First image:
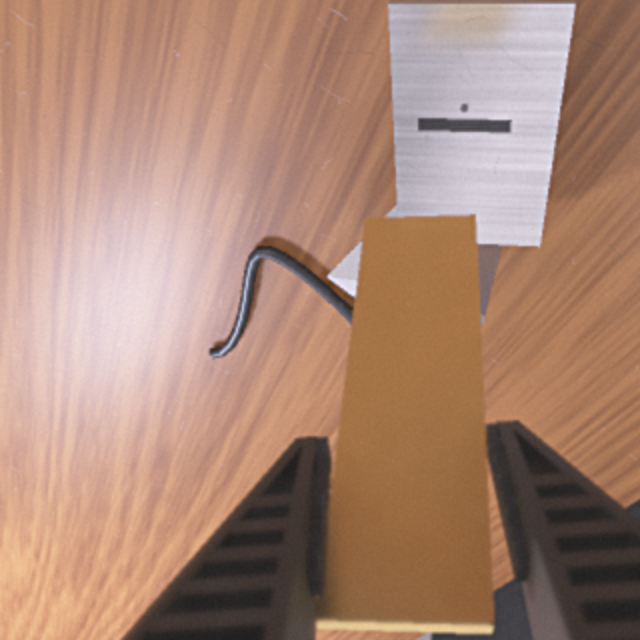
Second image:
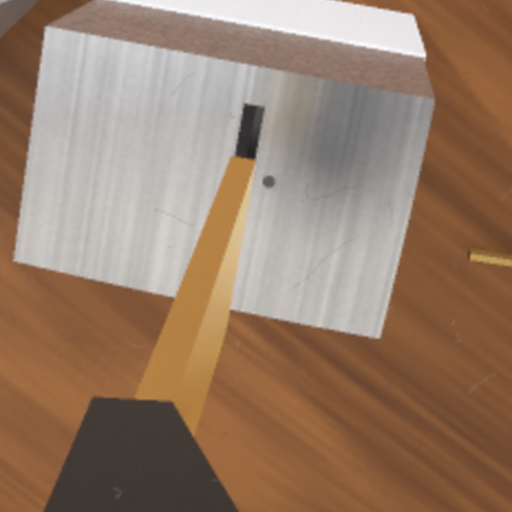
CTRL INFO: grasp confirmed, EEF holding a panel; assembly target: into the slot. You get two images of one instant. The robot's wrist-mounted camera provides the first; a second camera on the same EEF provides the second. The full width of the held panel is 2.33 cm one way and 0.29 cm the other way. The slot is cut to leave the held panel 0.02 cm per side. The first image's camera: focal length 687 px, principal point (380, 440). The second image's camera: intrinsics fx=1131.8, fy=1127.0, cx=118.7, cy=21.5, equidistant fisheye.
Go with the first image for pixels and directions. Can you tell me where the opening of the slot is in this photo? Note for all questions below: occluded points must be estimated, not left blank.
(463, 125)
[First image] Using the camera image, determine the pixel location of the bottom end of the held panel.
(420, 221)
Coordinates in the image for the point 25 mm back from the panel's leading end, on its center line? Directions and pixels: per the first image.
(417, 299)
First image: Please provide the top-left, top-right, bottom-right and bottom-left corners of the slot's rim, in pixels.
(417, 117), (511, 120), (510, 133), (417, 130)
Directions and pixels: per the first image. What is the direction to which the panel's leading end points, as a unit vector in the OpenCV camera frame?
[0.06, -0.79, 0.61]
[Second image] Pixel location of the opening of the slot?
(241, 175)
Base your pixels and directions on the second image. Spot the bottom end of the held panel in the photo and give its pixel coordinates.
(228, 246)
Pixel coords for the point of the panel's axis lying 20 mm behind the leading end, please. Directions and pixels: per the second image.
(201, 327)
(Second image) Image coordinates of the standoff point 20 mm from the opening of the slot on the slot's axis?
(226, 214)
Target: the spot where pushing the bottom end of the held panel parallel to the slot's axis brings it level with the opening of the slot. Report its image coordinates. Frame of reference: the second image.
(263, 148)
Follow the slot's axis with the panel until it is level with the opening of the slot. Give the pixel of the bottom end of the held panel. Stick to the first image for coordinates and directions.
(443, 114)
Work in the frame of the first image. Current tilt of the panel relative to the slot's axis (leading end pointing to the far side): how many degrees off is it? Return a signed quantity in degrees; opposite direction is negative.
1
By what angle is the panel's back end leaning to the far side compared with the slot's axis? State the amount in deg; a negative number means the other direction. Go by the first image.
-1
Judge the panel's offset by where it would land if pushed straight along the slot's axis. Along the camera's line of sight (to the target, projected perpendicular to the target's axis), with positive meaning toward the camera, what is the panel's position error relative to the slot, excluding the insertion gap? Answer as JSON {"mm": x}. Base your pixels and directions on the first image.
{"mm": 1.7}
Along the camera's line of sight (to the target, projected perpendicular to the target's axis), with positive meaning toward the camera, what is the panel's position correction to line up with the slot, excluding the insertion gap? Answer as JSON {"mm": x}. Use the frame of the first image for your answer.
{"mm": -1.7}
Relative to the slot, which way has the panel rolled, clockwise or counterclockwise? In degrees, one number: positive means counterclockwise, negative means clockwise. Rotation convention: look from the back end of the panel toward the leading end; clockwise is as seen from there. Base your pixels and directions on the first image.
1
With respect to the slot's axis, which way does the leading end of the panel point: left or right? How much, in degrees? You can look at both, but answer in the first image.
6° left
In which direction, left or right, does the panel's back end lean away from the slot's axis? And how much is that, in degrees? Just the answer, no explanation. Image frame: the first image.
6° right
